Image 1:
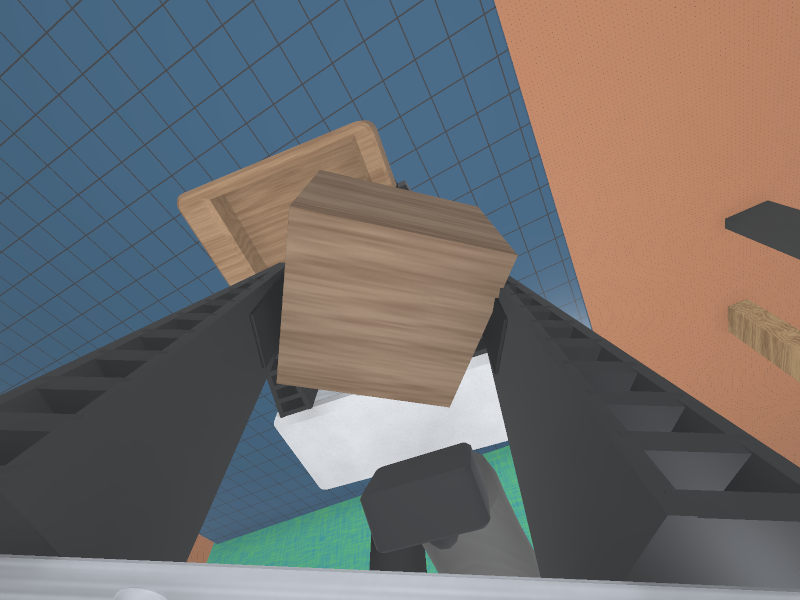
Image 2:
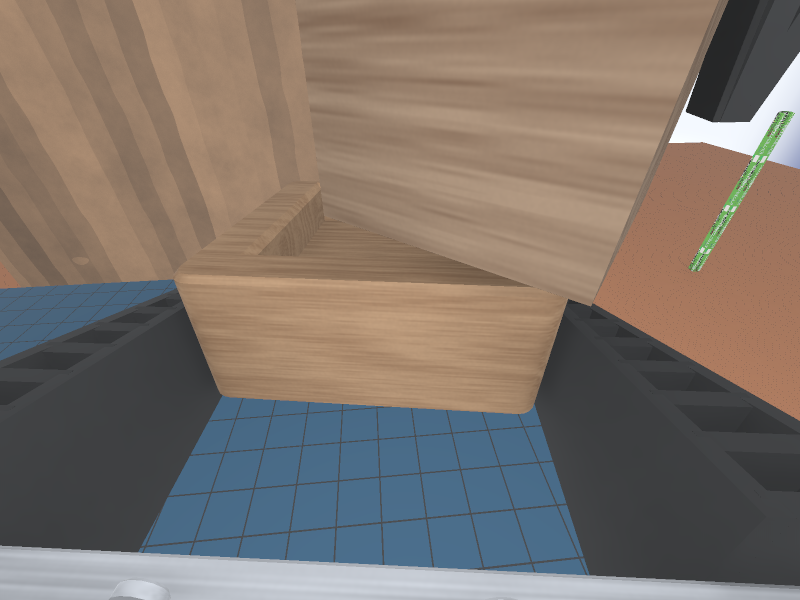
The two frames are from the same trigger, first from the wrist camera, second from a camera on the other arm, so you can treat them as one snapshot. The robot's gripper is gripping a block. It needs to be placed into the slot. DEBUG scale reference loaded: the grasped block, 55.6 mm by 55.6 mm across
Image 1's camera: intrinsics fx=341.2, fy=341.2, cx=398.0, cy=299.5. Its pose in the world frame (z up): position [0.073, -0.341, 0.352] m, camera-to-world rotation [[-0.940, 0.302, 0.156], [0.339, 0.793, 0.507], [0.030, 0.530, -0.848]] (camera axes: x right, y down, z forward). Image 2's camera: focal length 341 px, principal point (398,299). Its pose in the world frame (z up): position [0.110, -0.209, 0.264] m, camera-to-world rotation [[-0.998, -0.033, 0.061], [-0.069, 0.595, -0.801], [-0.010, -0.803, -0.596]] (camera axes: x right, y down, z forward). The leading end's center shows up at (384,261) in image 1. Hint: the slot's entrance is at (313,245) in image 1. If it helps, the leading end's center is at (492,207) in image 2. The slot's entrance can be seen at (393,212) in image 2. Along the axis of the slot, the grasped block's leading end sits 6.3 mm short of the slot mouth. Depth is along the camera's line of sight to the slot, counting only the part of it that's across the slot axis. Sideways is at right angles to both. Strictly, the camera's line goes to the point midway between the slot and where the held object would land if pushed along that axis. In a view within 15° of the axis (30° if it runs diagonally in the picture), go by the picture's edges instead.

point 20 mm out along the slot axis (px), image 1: (301,264)
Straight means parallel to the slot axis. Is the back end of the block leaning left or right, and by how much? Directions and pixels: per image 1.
Right, 2°
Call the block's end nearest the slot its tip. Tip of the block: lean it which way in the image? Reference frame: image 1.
Right
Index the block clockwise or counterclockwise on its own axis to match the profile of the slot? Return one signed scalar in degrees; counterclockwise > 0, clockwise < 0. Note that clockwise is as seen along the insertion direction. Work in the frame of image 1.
33
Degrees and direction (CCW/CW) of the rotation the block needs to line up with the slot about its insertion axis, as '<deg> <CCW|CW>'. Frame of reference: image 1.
33 CCW
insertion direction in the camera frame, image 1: [-0.02, -0.47, 0.88]
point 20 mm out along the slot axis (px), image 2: (393,134)
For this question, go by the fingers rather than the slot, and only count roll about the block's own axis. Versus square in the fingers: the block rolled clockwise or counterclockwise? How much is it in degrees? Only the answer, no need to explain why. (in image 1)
clockwise, 13 degrees
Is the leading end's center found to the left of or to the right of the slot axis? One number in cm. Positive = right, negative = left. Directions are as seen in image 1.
2.77
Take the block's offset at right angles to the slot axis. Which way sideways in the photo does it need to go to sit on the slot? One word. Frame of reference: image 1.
left
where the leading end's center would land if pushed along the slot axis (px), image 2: (488,232)
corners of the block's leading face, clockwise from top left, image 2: (324,216), (449,163), (644,199), (590,306)
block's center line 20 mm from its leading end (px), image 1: (384,286)
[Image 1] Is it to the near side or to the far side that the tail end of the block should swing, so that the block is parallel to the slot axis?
near side
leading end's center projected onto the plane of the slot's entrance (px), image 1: (384,255)
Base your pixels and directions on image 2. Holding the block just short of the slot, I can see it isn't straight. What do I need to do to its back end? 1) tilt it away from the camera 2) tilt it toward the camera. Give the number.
1
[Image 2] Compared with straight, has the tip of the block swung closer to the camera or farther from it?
farther
